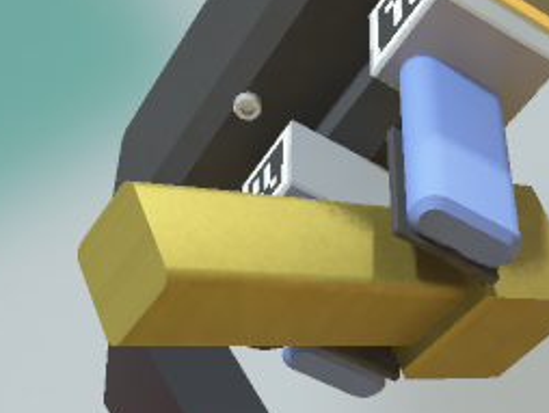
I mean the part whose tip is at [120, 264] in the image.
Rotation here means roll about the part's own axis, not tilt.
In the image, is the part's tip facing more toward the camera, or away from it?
toward

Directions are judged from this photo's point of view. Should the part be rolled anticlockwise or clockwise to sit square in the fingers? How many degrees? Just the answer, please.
3° anticlockwise
